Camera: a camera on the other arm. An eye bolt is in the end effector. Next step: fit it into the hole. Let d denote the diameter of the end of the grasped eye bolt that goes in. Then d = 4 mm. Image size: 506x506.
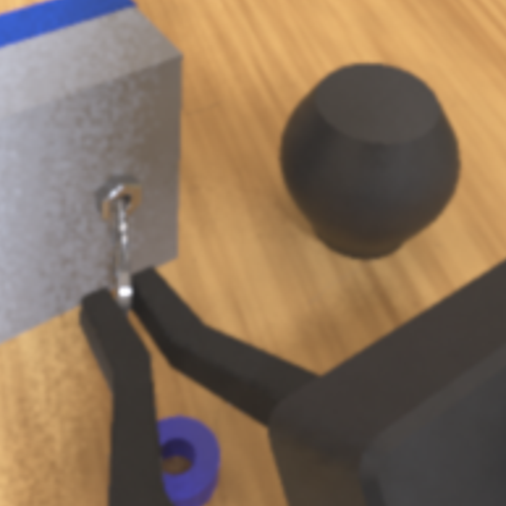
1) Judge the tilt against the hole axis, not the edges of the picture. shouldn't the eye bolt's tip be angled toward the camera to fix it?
yes

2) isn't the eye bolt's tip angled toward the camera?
no

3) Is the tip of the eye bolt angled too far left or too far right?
Too far right

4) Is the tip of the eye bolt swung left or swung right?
It's swung right.

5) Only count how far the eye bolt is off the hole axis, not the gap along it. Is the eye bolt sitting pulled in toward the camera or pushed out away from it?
Pulled in toward the camera, 4 mm.

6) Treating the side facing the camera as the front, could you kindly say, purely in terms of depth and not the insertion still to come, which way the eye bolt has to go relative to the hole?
Toward the back

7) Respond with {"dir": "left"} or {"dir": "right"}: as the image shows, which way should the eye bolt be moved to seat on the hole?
{"dir": "right"}

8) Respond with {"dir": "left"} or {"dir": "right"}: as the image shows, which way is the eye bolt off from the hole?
{"dir": "left"}
